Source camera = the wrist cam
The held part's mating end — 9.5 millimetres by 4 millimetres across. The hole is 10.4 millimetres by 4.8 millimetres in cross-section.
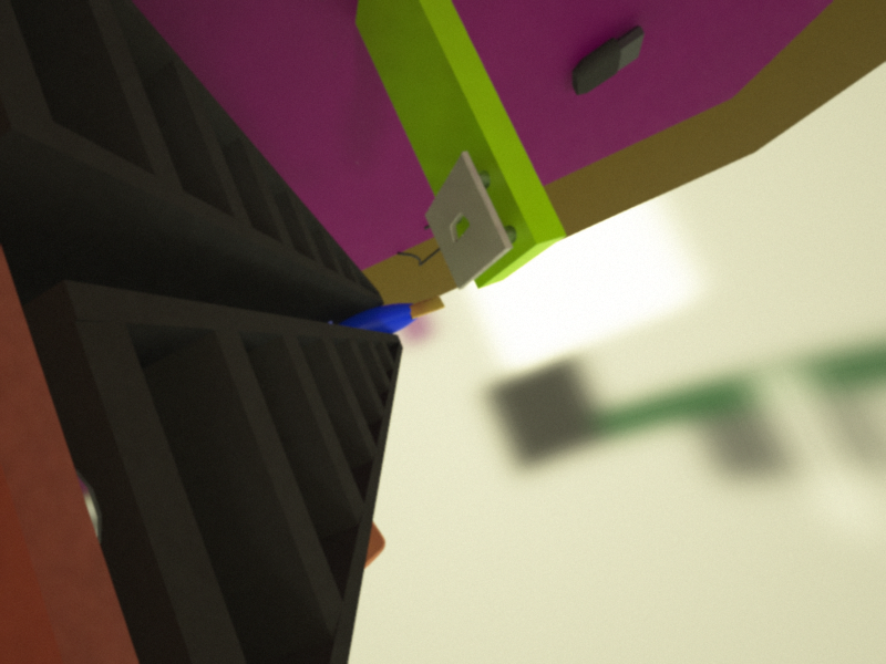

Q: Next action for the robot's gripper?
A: Twist the held part 13° anticlockwise, as seen from its rear end. Shift the held part 20.1 mm toward the top of the picture and 6.9 mm toward the viewer. Then push it straight in.
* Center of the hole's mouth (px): (458, 227)
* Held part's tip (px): (436, 303)
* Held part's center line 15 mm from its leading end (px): (393, 317)
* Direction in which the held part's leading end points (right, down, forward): [0.83, -0.33, 0.45]
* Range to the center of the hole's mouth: 10.4 cm
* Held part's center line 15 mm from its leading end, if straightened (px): (393, 317)
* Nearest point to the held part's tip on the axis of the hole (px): (428, 234)
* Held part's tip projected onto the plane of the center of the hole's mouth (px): (463, 294)
